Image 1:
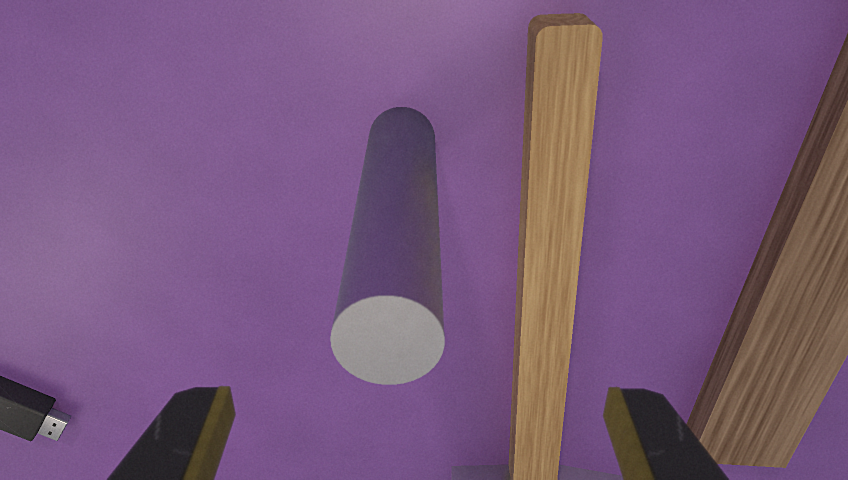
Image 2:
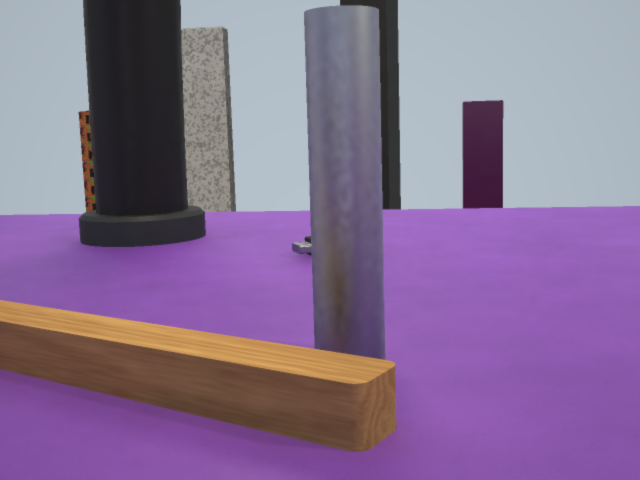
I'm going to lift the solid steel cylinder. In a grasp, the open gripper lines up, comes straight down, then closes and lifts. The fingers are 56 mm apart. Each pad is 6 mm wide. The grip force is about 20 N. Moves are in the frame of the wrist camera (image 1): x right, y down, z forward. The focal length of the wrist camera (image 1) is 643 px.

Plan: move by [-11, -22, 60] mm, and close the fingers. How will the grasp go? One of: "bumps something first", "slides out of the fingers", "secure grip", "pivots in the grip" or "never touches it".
secure grip
